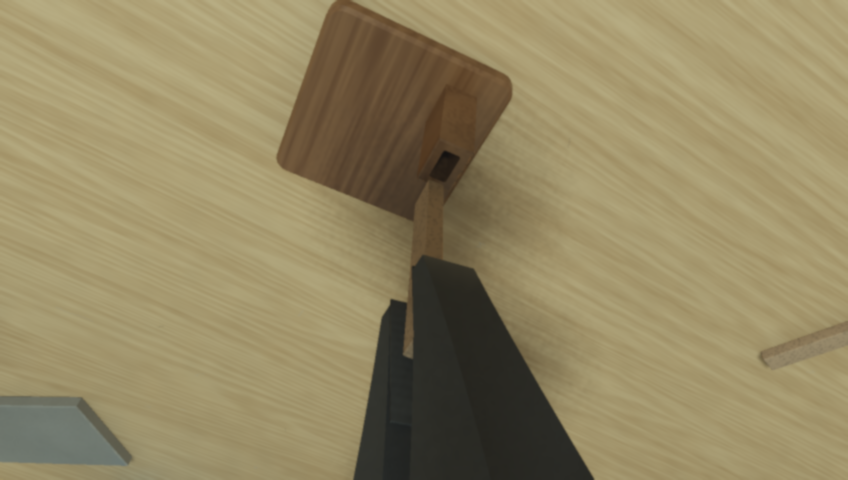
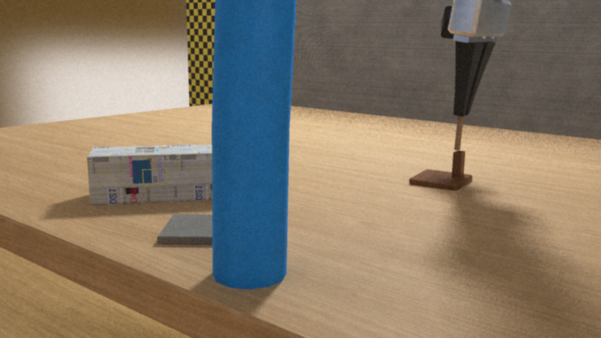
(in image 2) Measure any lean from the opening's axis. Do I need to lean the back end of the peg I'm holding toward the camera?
Yes.
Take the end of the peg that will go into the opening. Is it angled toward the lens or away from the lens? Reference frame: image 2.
Toward the lens
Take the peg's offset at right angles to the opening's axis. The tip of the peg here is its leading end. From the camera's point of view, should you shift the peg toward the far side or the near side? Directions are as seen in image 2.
The far side
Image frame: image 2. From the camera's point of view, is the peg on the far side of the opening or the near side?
The near side
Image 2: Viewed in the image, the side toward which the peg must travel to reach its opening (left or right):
Right
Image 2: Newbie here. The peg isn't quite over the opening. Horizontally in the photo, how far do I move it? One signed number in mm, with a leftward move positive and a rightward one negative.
-2 mm
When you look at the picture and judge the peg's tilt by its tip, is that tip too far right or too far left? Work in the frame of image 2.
The tip is too far left.
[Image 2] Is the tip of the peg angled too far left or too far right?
Too far left
